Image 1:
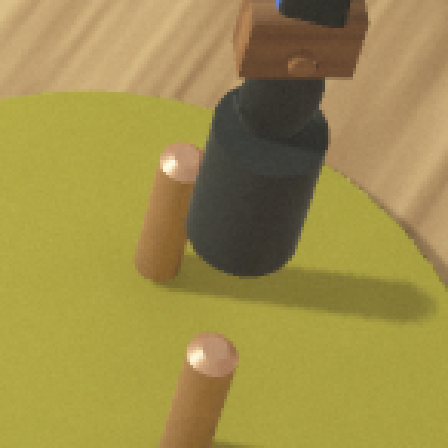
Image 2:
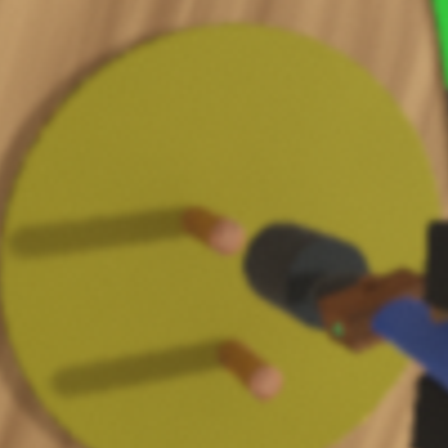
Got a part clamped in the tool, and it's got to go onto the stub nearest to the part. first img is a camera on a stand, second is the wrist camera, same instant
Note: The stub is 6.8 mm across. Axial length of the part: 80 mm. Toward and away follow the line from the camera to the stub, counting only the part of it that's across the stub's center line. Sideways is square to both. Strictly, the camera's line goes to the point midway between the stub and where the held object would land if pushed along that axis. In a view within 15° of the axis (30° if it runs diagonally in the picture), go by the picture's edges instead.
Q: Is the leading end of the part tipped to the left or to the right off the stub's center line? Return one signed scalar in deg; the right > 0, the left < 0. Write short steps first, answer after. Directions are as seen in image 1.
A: Leading end at (241, 231)
30 mm back along its center line: (283, 87)
If it were straight, that would be at (286, 86)
The difference has a component of 2.3 px to the left
At about 8.72 px/mm, that's 2.3 / 8.72 = 0.3 mm
Its rear end leans asin(0.3 / 30) = 1° that way, so its leading end points to the right
Answer: 1

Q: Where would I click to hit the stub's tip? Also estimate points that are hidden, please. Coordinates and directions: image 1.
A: (214, 348)

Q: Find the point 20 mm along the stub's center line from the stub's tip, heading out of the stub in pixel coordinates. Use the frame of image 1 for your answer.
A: (241, 264)

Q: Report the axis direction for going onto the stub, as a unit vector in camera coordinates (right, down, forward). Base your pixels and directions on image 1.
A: [-0.05, 0.67, 0.74]

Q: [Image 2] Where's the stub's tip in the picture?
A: (230, 239)

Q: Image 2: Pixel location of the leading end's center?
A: (281, 262)

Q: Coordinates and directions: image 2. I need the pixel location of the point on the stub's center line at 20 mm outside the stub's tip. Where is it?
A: (262, 255)

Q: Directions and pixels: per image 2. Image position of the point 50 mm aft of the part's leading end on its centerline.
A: (410, 323)

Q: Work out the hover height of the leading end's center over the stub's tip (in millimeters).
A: 26.7 mm

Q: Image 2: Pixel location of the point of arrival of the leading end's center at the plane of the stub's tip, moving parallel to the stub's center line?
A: (236, 239)

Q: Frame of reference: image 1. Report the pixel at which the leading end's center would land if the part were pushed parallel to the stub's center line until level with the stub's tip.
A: (205, 345)

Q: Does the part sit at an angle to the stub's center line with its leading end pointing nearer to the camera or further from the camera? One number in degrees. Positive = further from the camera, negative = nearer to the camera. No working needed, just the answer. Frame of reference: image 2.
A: 0
